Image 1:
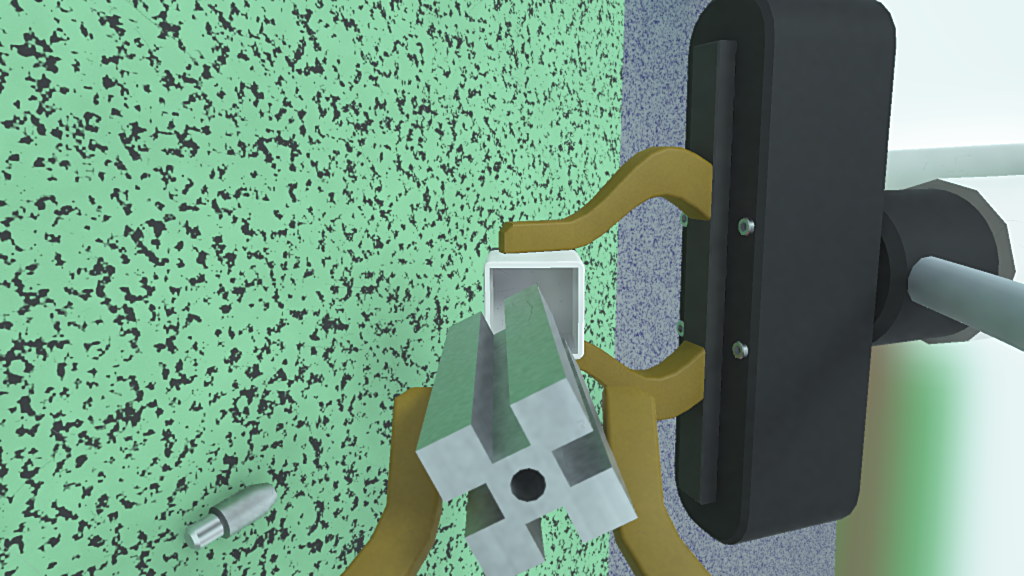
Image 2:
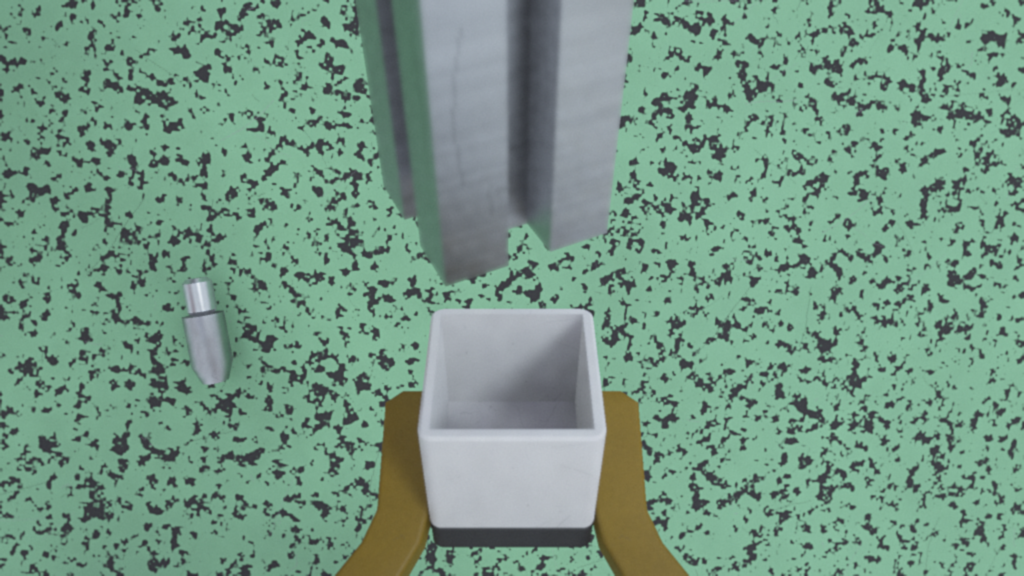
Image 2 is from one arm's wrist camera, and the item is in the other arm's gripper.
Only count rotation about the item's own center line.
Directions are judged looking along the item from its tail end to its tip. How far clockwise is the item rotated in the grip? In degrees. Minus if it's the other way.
-26
